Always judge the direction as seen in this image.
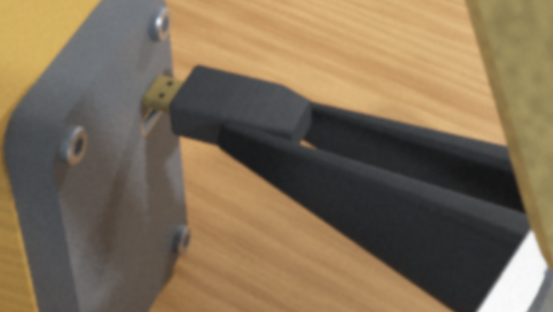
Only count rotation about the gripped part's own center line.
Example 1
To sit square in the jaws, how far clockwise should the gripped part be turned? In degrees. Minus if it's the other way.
+18
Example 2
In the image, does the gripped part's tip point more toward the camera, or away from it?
Away
